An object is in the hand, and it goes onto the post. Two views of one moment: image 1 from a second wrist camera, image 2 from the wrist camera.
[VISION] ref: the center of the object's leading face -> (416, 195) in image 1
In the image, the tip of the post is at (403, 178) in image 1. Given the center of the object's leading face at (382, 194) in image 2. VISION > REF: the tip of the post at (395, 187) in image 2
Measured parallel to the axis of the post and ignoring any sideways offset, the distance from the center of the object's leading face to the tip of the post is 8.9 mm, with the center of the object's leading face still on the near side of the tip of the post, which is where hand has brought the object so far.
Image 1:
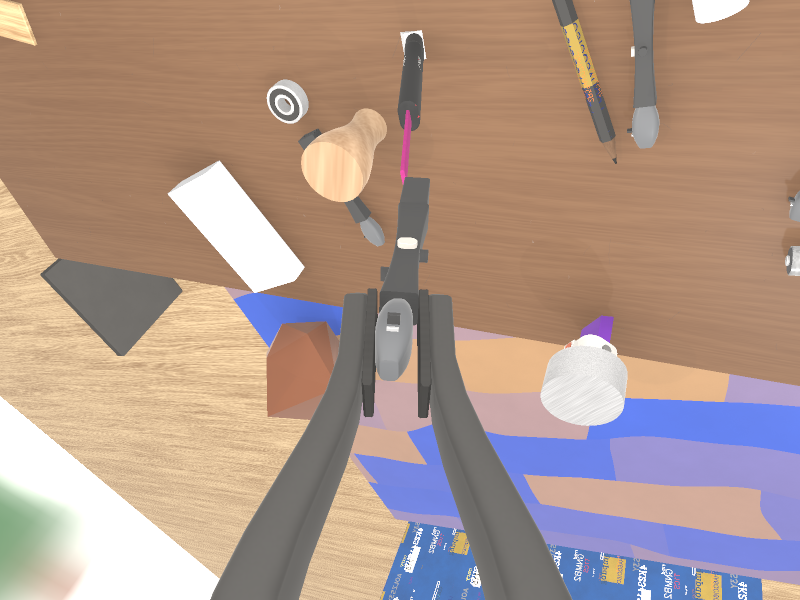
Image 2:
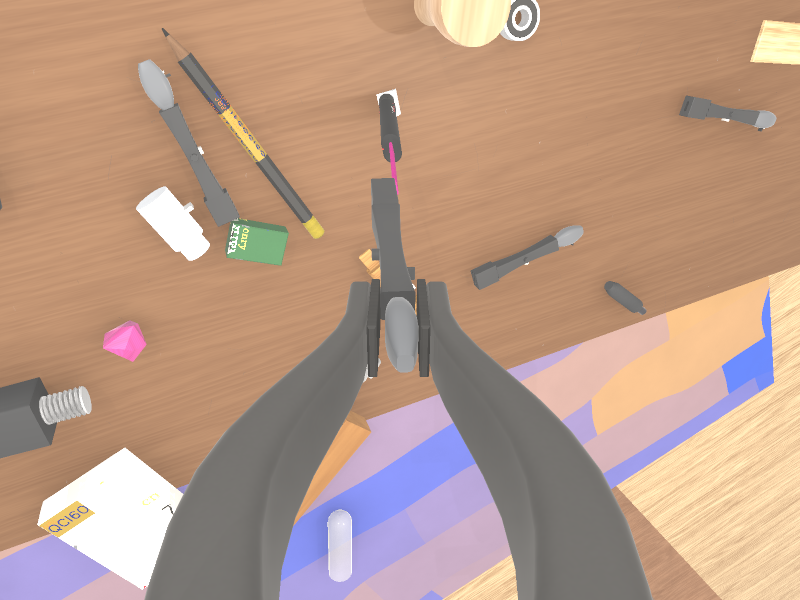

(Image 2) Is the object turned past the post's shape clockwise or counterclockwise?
clockwise
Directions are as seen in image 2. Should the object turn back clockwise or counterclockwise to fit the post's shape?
counterclockwise
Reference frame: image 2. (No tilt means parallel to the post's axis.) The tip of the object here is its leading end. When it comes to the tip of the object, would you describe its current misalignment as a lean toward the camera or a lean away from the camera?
Toward
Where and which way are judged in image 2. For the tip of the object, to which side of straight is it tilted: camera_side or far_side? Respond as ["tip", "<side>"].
["tip", "camera_side"]
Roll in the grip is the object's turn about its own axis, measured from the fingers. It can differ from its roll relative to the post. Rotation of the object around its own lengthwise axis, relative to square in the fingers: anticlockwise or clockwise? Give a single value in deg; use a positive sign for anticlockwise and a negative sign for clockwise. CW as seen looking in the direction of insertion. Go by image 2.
-0.5
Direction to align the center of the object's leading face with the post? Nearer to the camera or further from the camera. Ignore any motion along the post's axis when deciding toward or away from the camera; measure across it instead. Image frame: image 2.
Further
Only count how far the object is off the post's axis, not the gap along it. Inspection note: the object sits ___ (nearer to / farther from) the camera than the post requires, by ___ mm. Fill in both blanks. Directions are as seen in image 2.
Nearer to, 1.1 mm
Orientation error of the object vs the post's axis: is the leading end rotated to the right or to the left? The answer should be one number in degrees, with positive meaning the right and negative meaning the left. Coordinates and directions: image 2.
-2.2
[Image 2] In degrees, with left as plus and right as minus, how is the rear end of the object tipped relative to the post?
-2.2°
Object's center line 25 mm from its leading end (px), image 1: (410, 234)
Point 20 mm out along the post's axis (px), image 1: (400, 212)
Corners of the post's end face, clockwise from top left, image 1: (399, 170), (404, 170), (407, 185), (403, 185)
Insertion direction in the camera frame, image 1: [0.05, -0.68, 0.73]
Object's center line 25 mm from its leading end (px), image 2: (388, 233)
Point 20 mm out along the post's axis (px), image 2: (397, 209)
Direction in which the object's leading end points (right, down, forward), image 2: [-0.08, -0.63, 0.78]
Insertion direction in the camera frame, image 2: [-0.04, -0.53, 0.84]
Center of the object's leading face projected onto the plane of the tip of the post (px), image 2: (382, 185)
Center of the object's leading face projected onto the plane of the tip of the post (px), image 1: (417, 180)
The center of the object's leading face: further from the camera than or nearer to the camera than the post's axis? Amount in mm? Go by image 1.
0.7 mm further
